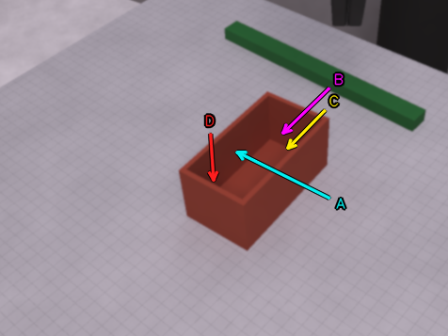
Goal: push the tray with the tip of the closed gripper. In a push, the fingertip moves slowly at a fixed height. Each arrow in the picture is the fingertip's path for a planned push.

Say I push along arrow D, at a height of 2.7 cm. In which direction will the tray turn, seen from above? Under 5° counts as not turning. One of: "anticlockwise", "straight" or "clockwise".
anticlockwise
